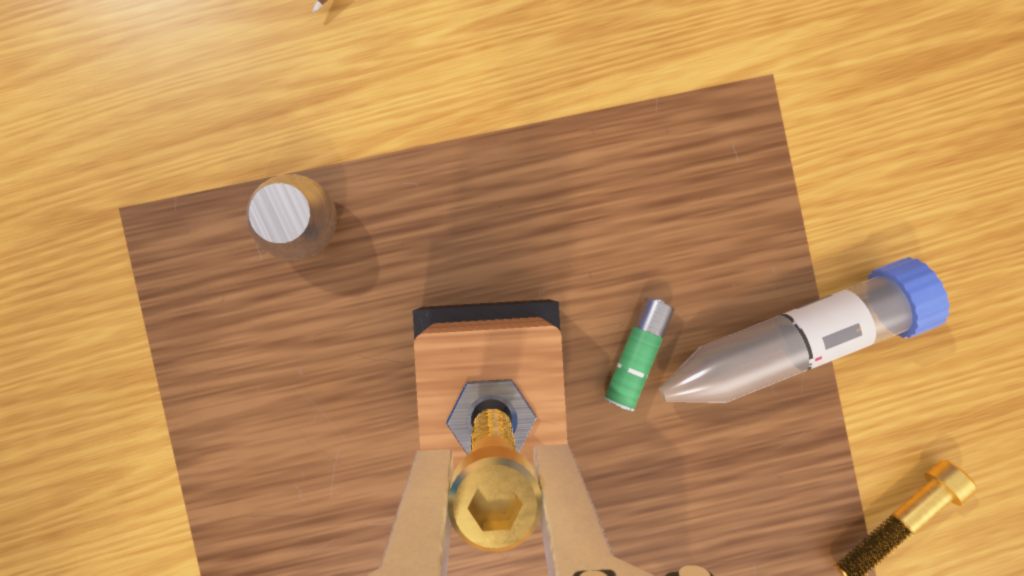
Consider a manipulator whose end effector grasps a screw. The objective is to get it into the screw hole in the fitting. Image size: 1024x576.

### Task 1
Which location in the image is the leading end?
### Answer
(492,427)
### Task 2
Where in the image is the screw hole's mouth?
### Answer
(491,420)
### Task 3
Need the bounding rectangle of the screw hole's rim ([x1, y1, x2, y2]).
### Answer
[470, 400, 512, 441]
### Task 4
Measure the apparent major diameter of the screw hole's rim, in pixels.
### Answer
42 px
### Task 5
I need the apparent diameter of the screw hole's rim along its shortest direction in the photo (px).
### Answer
41 px
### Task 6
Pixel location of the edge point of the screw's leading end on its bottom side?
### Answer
(492,446)
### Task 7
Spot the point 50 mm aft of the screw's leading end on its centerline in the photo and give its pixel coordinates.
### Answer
(493,475)
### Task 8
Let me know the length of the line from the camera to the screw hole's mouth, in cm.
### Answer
21.6 cm
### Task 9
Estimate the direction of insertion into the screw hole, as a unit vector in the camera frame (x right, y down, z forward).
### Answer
[-0.04, -0.01, 1.00]
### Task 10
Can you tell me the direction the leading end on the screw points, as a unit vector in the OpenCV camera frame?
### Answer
[-0.04, -0.01, 1.00]
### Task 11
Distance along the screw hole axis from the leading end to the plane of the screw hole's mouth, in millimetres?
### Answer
Hard to tell from nearly end-on: probably 0 to 17 mm. A look from the side would help.
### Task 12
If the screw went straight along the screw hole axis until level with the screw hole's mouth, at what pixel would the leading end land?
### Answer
(491,420)
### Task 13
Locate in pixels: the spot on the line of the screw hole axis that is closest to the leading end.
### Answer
(491,428)
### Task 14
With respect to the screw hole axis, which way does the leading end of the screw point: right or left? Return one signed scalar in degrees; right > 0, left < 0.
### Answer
0
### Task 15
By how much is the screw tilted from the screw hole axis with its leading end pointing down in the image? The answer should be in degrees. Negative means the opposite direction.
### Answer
0
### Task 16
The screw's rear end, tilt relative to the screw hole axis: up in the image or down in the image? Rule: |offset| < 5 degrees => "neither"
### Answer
neither
